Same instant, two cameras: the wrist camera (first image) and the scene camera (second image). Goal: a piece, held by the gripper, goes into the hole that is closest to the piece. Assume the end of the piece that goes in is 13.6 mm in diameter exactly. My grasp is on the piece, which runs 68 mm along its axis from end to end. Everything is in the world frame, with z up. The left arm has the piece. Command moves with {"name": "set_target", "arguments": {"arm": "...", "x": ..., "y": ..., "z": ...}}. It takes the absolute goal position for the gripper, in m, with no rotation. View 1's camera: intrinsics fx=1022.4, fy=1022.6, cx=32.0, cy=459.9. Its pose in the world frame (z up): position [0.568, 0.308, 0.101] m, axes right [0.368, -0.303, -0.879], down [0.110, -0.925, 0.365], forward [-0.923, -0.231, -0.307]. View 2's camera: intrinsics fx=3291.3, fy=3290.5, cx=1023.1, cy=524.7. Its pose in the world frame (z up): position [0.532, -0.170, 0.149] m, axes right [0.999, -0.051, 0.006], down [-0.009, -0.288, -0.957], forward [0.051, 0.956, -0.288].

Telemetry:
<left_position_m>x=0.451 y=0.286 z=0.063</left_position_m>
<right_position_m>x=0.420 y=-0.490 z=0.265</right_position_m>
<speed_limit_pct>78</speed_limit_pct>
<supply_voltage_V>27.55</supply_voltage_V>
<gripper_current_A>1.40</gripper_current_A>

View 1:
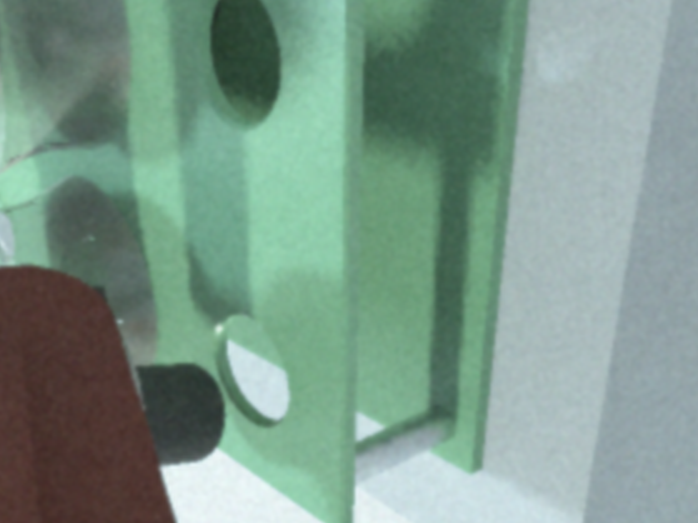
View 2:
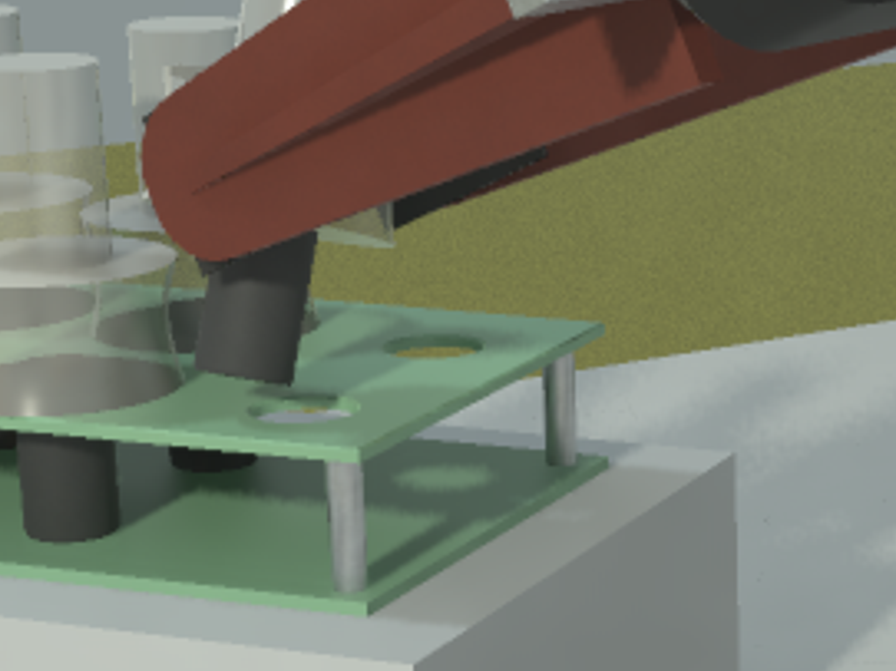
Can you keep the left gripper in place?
{"name": "set_target", "arguments": {"arm": "left", "x": 0.451, "y": 0.286, "z": 0.063}}
